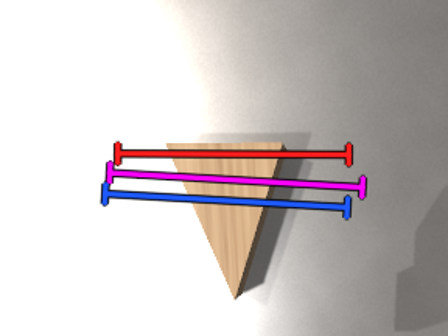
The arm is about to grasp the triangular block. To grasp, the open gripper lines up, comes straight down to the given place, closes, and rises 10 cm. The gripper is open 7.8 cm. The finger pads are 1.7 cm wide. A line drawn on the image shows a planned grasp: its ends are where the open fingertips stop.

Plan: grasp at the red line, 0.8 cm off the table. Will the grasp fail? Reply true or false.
false
